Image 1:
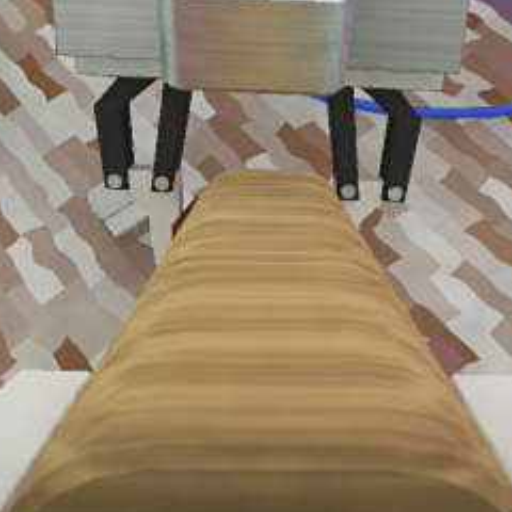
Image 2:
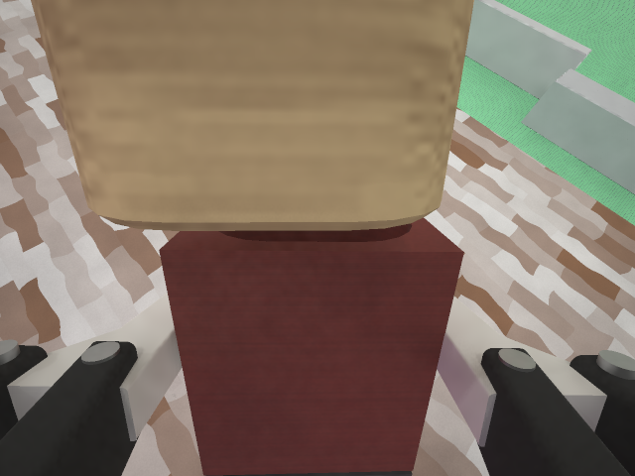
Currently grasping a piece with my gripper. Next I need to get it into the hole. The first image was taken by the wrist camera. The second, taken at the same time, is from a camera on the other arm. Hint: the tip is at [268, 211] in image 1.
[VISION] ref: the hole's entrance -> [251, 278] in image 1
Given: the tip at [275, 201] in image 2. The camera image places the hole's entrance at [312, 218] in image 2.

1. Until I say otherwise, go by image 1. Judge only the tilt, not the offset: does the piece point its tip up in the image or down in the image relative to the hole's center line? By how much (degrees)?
up, 1 degree
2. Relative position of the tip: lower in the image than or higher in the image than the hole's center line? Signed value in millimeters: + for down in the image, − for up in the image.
-23.0
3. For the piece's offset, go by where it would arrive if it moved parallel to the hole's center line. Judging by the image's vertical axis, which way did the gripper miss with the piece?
Up
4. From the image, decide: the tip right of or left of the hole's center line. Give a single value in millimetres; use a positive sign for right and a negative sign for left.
5.6
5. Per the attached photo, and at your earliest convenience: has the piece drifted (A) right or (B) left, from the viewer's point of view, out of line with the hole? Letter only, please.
A
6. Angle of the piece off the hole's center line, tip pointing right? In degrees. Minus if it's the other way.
-1
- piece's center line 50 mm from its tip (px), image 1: [268, 258]
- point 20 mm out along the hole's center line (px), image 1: [248, 298]
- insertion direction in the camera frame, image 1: [0.01, -0.26, 0.97]
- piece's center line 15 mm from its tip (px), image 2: [269, 67]
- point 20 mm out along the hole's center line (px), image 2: [314, 116]
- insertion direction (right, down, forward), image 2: [-0.02, 0.93, 0.38]
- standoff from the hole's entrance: 9.8 mm
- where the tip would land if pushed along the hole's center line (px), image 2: [277, 269]
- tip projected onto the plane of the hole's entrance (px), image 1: [269, 206]
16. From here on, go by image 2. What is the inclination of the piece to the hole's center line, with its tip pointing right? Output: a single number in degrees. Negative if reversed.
1
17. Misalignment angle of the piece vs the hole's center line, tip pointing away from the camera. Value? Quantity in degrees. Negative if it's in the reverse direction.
-1
